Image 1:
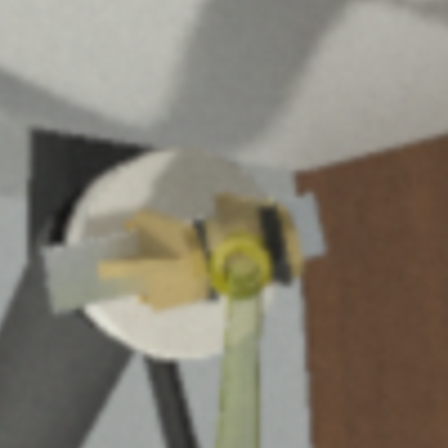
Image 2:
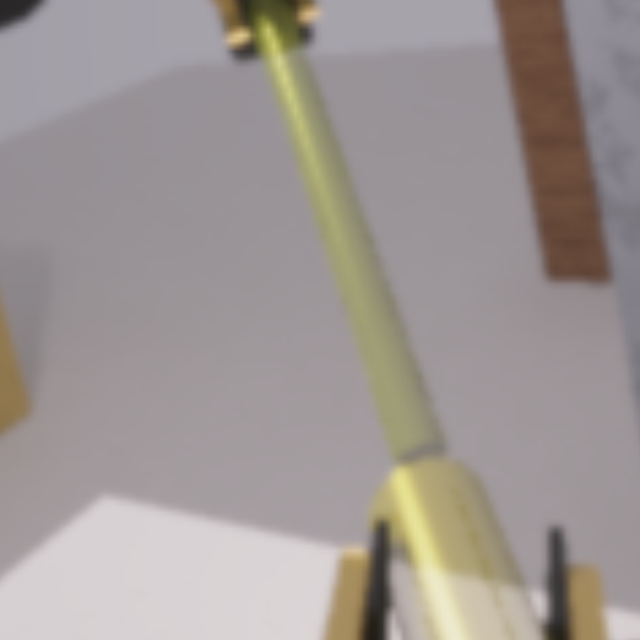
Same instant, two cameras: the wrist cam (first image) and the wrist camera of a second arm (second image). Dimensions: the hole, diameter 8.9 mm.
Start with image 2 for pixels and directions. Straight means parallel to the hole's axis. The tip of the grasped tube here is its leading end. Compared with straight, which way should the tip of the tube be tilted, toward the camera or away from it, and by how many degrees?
Toward the camera, 24.1°

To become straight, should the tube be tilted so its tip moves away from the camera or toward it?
It should be tilted so its tip moves toward the camera.

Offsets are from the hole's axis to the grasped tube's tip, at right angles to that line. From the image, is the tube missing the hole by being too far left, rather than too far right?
No

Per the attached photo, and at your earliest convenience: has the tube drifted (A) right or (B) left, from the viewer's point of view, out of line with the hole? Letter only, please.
A
